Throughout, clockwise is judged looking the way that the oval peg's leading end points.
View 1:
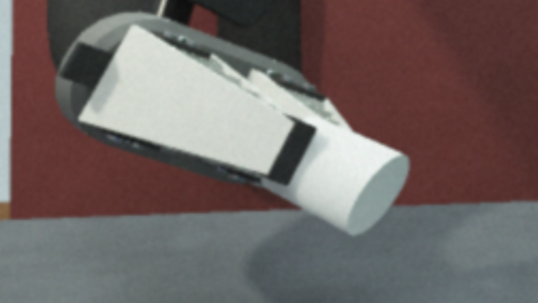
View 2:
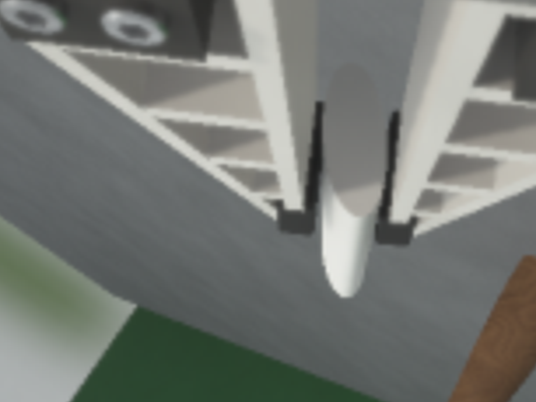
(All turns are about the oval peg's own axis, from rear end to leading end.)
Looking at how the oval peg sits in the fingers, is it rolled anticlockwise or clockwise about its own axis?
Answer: Anticlockwise

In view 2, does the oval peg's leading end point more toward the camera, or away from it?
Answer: Away

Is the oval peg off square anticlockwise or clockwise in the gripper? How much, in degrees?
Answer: Anticlockwise, 10°
